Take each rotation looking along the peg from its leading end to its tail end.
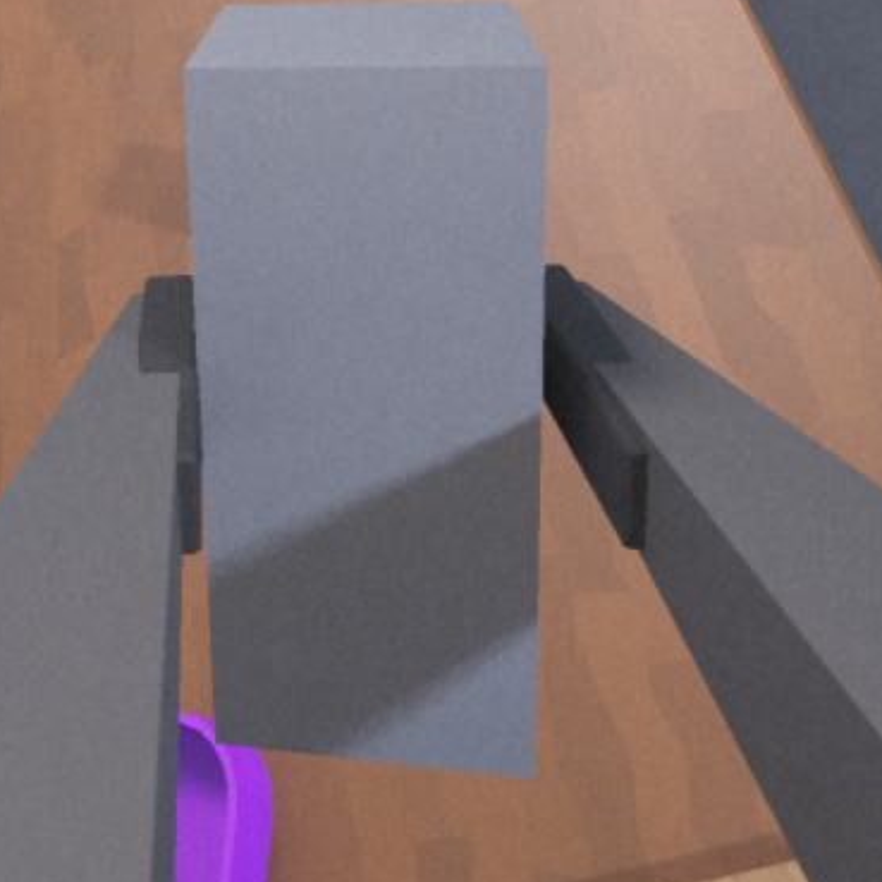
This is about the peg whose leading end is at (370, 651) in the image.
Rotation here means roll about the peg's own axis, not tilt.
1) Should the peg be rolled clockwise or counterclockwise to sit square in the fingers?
Clockwise
